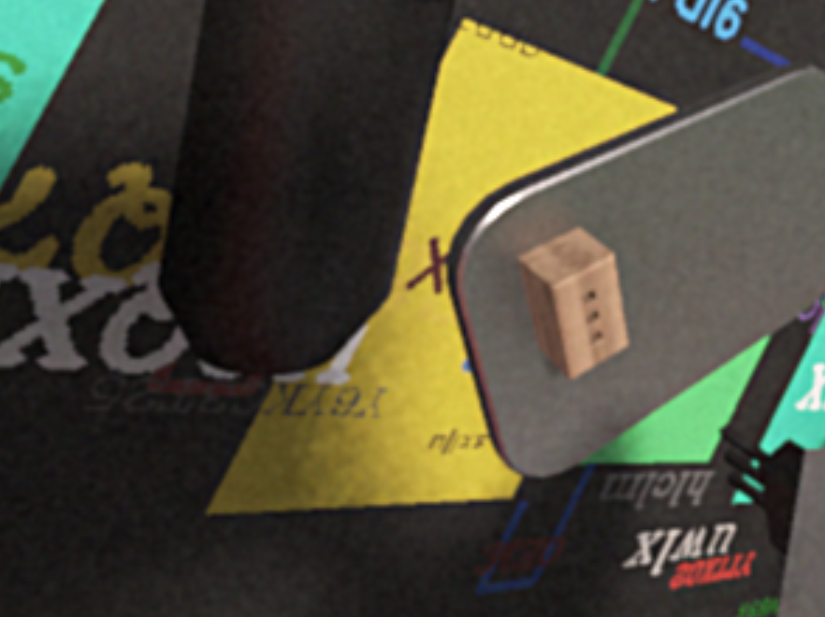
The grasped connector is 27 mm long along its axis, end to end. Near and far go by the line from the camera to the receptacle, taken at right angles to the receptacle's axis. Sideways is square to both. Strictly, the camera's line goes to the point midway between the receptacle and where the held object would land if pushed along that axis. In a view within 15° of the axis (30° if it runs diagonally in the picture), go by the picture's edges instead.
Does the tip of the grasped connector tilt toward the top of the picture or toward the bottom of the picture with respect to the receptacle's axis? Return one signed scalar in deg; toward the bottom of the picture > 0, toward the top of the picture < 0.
5
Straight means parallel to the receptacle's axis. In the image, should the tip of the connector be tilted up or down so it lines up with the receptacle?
up
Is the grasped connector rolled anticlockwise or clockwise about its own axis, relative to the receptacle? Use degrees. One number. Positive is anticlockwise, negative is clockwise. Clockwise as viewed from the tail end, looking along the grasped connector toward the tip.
0
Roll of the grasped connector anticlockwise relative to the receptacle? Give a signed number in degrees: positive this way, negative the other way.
0
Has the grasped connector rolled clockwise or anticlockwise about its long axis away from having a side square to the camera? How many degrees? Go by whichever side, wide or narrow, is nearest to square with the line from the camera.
clockwise, 29°
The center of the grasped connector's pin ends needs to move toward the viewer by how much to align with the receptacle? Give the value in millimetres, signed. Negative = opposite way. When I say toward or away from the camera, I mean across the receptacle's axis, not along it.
-2.1
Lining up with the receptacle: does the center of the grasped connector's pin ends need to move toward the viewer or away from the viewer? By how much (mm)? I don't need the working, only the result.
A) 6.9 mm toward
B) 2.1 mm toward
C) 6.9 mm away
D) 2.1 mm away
D
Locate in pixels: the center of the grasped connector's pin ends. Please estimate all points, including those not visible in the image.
[727, 454]
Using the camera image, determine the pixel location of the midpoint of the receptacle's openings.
[593, 318]
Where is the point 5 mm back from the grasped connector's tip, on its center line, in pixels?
[757, 475]
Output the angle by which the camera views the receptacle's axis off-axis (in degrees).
46°
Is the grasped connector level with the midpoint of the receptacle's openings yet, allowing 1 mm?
no
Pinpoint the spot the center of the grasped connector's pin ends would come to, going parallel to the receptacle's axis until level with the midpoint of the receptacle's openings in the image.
[577, 320]
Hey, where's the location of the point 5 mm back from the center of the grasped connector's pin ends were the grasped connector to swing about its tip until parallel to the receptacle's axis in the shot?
[756, 479]
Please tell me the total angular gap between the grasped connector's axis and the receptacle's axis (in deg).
6°
